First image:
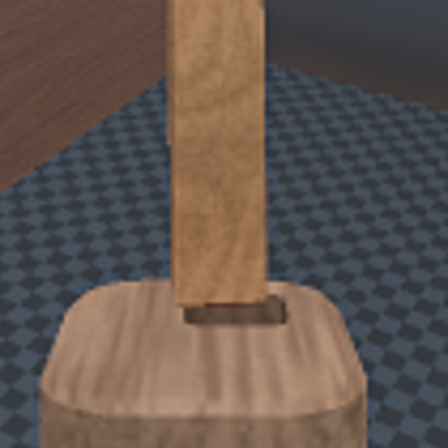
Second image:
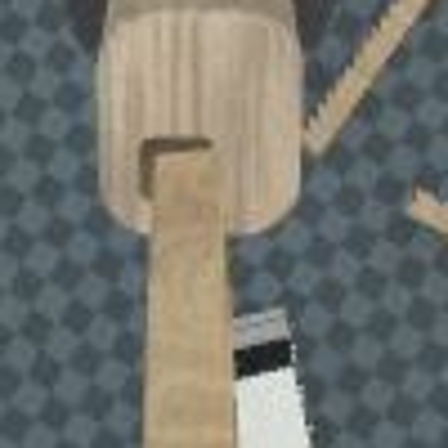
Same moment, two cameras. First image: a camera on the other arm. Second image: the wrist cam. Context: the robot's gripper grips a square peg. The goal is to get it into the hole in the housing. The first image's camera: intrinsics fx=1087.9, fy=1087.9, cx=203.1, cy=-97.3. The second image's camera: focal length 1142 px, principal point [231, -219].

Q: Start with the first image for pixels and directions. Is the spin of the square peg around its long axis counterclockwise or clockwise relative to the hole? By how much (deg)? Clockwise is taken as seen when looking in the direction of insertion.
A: 6° counterclockwise
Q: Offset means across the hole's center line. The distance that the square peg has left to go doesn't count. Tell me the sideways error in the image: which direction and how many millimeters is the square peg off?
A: Left, 2 mm
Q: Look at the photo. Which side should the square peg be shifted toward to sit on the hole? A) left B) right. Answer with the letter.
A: B
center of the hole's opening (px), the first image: [235, 309]
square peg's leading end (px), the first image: [217, 294]
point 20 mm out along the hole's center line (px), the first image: [234, 82]
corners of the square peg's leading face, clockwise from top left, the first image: [175, 284], [251, 281], [263, 305], [181, 308]
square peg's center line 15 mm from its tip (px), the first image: [215, 125]
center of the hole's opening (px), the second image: [176, 170]
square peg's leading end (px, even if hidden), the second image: [189, 178]
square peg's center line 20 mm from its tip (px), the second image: [190, 288]
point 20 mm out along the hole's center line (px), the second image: [173, 279]
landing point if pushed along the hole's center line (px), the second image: [189, 173]
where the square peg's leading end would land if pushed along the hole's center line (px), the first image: [217, 307]
